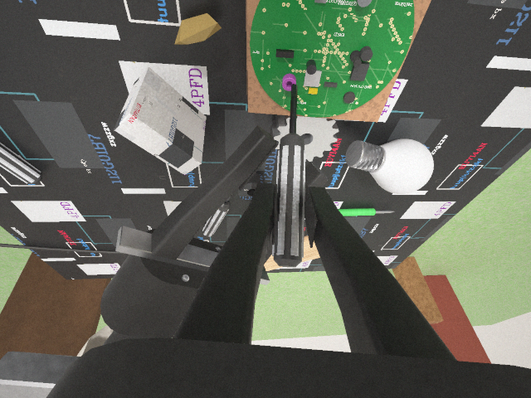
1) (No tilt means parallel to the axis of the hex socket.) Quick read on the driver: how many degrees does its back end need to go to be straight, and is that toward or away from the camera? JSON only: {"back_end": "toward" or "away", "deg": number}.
{"back_end": "toward", "deg": 20}
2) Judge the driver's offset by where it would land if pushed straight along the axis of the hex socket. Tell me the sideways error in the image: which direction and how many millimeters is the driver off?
Right, 3.4 mm
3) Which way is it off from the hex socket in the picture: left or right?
Right
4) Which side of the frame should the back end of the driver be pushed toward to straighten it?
Right
